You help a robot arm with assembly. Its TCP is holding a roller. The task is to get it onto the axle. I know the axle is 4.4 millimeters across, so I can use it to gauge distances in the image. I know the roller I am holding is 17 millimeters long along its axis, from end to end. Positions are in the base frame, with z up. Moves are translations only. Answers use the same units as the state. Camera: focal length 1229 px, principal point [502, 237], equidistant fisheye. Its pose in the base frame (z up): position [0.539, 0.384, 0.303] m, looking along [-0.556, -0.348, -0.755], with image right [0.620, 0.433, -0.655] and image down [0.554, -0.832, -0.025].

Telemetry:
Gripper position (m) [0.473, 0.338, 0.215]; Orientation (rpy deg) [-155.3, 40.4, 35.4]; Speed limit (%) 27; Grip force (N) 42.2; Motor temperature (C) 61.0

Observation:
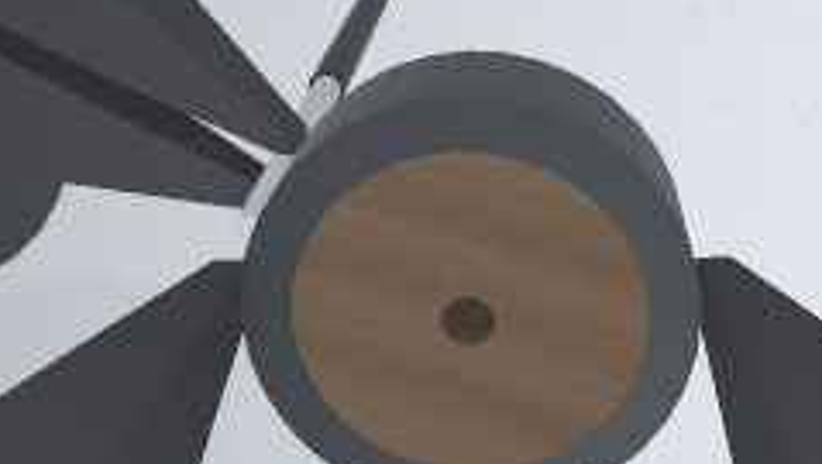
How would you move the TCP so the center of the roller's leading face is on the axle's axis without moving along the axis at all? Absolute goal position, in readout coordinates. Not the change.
[0.457, 0.328, 0.231]
